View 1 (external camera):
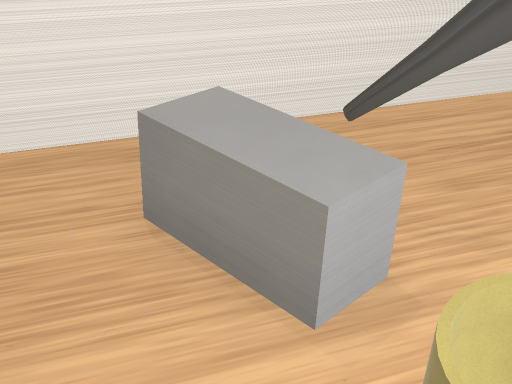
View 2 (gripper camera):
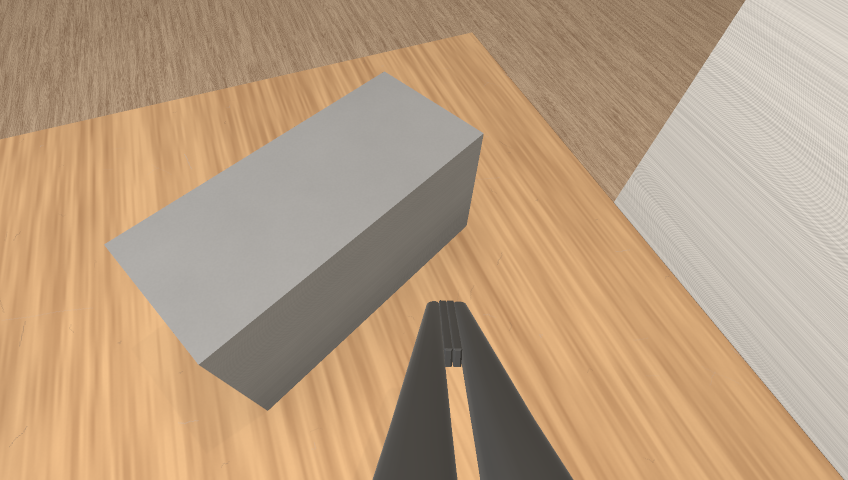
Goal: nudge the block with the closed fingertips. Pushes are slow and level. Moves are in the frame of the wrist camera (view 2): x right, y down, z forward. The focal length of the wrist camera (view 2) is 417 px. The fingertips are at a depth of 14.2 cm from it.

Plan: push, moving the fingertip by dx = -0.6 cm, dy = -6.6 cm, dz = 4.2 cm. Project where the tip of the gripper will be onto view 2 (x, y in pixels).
(427, 143)

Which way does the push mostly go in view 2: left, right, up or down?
up

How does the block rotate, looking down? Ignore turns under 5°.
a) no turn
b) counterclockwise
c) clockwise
b
